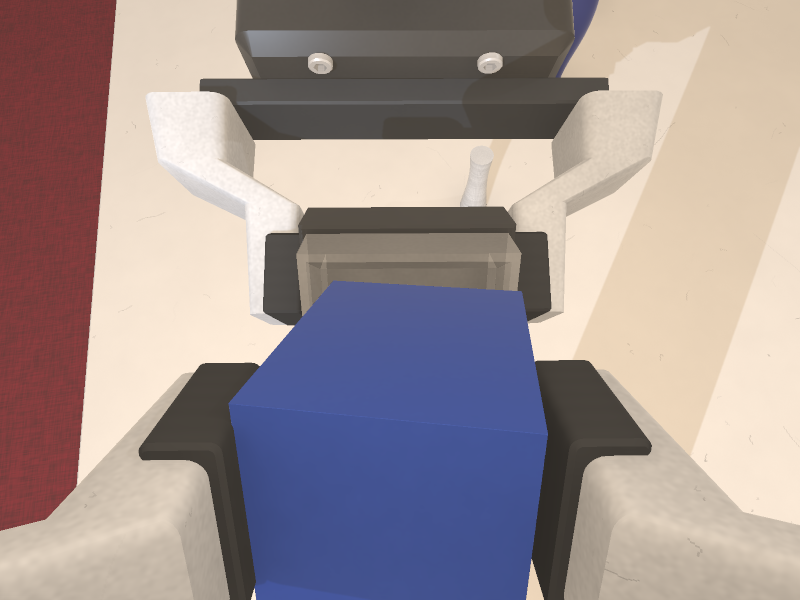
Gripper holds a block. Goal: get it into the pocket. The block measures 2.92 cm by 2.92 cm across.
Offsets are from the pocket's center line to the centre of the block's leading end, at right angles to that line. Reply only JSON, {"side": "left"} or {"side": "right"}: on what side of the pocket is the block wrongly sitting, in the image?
{"side": "right"}
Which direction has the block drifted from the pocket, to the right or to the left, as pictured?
It has drifted to the right.
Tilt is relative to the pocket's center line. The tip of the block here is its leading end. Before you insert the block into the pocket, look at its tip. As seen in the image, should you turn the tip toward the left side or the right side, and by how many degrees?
The left side, 9 degrees
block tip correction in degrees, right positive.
-9
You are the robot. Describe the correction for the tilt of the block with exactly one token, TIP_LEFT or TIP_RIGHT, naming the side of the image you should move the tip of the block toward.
TIP_LEFT
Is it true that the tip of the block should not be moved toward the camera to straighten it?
No
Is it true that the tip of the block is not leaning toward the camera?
Yes
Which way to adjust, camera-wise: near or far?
Far.
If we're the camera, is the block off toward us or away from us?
toward us
